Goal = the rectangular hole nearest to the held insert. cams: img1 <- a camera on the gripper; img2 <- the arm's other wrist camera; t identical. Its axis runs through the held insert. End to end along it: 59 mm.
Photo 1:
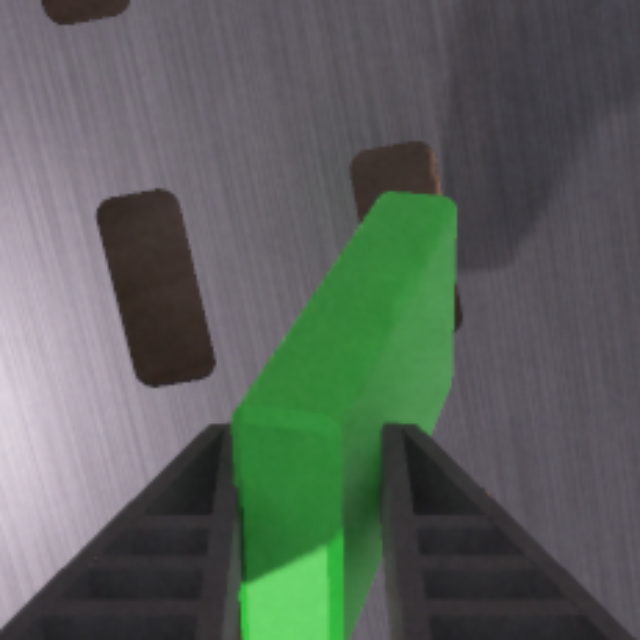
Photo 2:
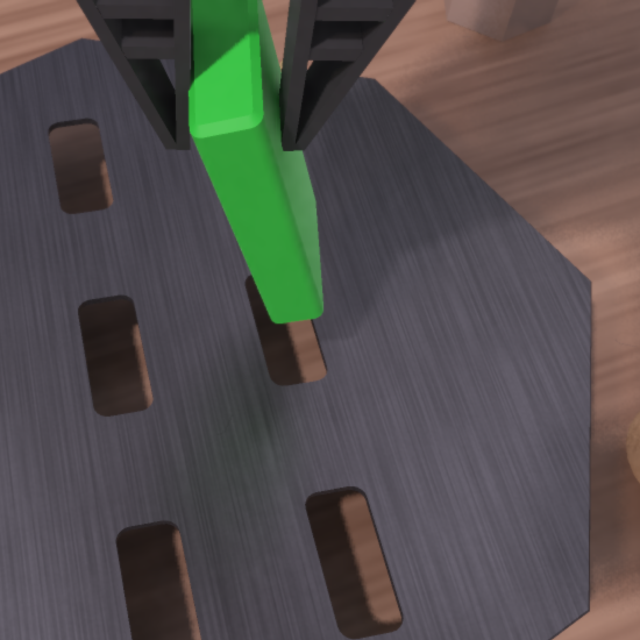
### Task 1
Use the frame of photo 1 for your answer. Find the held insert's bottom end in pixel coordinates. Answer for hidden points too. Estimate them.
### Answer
(417, 291)
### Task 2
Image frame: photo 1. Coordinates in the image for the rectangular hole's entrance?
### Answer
(407, 245)
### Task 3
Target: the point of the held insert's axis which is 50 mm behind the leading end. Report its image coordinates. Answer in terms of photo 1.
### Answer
(311, 496)
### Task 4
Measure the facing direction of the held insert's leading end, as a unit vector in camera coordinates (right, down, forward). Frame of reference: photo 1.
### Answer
[0.28, -0.41, 0.87]
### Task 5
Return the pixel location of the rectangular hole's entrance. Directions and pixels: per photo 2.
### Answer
(285, 325)
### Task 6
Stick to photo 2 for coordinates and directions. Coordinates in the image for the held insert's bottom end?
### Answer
(294, 260)
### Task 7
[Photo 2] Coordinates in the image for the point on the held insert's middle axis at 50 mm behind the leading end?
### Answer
(236, 88)
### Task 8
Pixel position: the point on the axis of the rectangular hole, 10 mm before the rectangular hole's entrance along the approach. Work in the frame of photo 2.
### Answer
(288, 297)
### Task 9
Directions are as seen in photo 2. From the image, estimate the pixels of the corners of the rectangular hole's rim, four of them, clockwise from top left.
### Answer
(242, 275), (296, 266), (330, 378), (272, 388)
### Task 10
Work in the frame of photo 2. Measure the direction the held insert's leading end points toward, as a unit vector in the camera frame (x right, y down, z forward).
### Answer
[0.26, 0.33, 0.91]
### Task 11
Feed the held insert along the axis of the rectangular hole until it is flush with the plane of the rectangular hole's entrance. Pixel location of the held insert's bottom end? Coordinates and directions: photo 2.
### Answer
(285, 325)
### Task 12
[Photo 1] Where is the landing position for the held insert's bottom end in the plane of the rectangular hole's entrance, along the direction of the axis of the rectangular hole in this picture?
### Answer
(408, 245)
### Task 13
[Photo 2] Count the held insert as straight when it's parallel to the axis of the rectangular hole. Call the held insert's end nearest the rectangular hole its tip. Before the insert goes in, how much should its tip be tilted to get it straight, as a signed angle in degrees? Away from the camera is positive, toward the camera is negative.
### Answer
-10°
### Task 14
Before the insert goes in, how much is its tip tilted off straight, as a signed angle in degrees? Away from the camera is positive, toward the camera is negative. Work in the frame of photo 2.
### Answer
+10°
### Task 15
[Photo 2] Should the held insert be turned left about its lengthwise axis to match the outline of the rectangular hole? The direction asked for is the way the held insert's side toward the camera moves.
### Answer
No
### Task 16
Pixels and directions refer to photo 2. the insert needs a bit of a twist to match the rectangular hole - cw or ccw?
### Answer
ccw
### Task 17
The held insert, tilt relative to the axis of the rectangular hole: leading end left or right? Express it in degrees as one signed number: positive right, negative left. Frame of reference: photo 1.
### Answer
16
